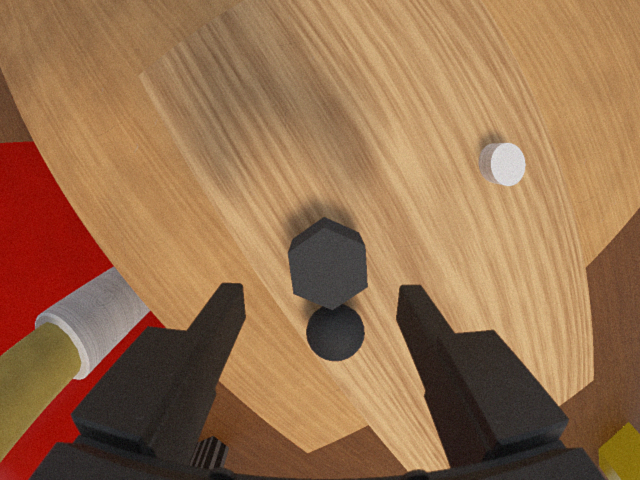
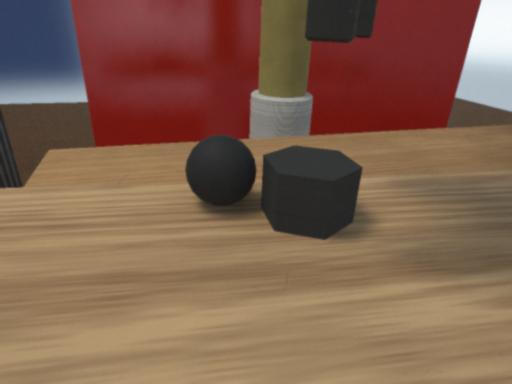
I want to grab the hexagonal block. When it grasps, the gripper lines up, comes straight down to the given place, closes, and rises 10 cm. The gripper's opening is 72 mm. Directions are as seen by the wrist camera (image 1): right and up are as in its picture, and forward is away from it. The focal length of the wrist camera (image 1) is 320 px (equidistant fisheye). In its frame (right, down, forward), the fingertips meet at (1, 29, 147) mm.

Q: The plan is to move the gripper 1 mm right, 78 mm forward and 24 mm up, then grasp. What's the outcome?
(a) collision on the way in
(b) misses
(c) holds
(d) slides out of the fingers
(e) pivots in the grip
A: c

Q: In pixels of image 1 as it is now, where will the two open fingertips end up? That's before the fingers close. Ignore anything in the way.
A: (270, 246) and (372, 247)

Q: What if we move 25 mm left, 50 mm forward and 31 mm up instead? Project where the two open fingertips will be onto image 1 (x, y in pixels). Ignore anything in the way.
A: (225, 236) and (339, 237)

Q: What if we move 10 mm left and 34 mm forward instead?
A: (242, 289) and (366, 291)

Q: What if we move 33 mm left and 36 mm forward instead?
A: (206, 287) and (326, 291)

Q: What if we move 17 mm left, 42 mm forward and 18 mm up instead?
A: (233, 258) and (352, 259)
